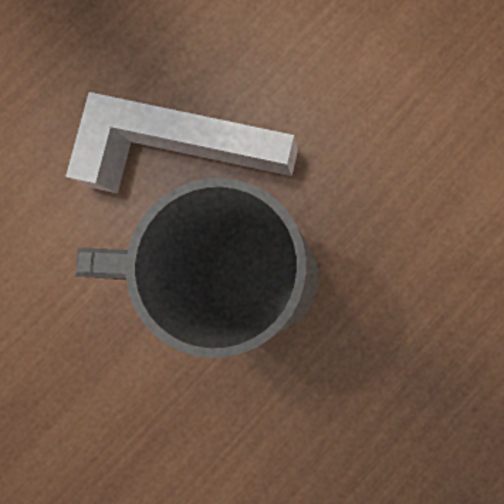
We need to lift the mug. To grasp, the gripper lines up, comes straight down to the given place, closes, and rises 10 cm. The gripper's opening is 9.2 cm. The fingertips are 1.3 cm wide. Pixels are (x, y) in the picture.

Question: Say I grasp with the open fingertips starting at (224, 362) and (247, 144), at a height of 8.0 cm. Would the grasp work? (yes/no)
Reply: yes
